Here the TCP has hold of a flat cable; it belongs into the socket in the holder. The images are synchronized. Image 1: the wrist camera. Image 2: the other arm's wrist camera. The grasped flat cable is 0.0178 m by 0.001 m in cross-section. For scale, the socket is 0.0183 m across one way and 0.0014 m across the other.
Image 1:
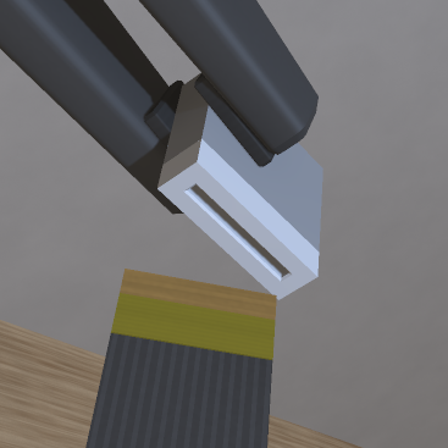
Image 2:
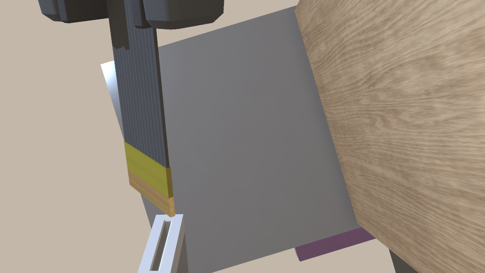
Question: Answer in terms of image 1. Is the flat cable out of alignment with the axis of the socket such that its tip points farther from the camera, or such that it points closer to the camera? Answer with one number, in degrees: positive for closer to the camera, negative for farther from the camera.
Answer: 1
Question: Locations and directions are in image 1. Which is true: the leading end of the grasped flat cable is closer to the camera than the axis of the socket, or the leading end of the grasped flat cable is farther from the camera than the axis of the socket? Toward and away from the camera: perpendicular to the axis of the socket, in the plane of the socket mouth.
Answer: Closer
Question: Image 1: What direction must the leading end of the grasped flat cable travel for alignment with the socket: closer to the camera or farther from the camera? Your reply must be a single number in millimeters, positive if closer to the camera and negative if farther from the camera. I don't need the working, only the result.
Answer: -3.4
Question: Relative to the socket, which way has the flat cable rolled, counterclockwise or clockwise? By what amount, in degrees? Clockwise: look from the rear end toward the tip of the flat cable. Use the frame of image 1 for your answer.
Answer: 38 degrees counterclockwise
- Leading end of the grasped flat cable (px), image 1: (200, 285)
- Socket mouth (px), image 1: (239, 233)
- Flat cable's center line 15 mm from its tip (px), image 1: (187, 383)
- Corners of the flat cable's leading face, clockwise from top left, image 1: (124, 268), (276, 295), (275, 301), (123, 274)
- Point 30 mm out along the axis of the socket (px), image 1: (214, 414)
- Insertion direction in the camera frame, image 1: [0.02, -0.54, 0.84]
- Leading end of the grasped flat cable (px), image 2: (150, 199)
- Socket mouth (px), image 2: (161, 243)
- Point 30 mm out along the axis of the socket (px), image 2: (147, 116)
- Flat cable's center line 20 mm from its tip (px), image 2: (139, 103)
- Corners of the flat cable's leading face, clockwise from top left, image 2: (129, 184), (133, 183), (175, 215), (170, 217)
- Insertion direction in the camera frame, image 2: [0.03, 0.92, 0.38]
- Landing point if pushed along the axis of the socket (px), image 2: (157, 257)
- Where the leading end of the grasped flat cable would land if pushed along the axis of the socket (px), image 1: (213, 209)
